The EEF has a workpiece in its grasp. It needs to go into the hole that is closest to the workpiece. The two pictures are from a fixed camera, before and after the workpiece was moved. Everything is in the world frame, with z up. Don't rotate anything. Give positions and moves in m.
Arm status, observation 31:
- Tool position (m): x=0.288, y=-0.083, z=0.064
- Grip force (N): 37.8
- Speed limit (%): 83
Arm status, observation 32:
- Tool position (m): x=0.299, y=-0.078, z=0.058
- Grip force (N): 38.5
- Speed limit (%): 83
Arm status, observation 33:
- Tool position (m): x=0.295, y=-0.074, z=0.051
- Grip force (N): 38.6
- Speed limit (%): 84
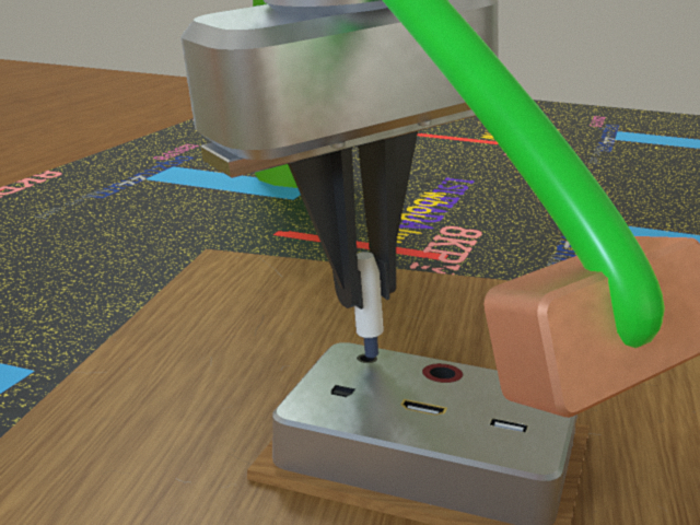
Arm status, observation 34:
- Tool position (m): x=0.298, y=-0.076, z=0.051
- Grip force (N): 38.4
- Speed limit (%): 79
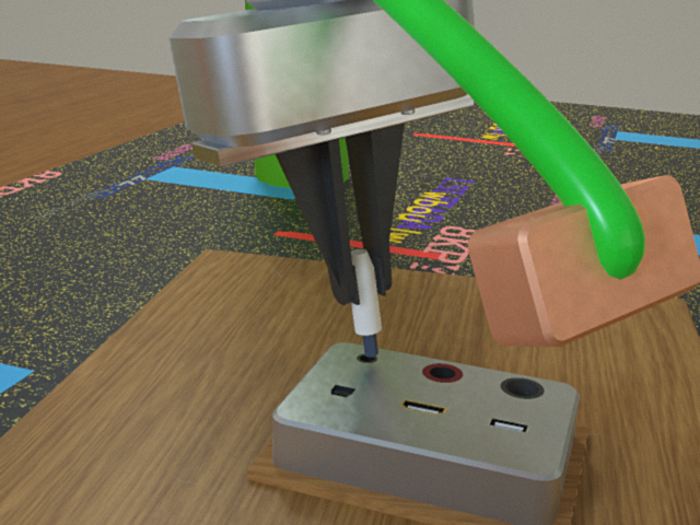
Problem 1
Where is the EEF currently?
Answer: x=0.298, y=-0.076, z=0.051
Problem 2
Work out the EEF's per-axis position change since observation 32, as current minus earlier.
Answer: x=-0.001, y=0.002, z=-0.007
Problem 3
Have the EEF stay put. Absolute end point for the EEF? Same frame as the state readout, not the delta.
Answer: x=0.298, y=-0.076, z=0.051
